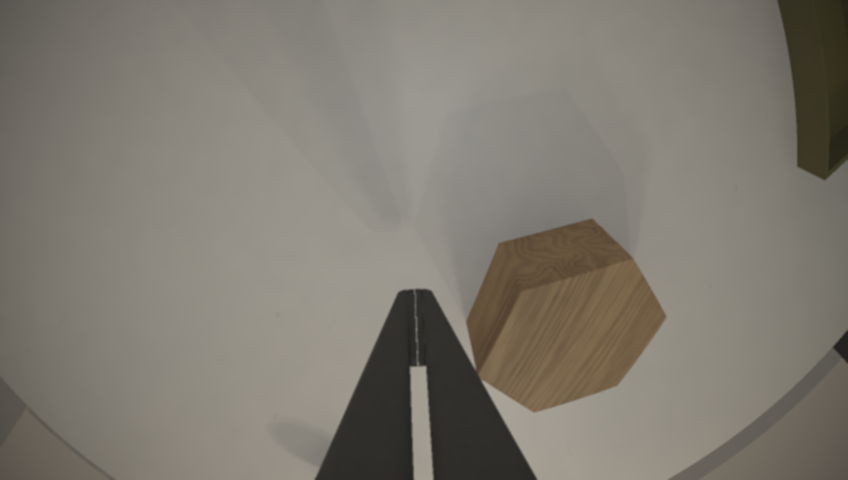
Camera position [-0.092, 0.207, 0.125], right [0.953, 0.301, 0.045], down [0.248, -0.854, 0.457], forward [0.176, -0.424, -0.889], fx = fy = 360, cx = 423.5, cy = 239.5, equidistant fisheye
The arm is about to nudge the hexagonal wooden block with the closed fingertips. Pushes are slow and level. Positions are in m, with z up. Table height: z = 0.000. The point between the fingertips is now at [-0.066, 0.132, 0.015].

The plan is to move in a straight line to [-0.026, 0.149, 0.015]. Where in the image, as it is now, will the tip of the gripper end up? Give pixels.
[529, 279]

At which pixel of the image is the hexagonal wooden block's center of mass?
[565, 321]

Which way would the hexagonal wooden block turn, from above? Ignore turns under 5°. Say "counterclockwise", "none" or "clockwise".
clockwise
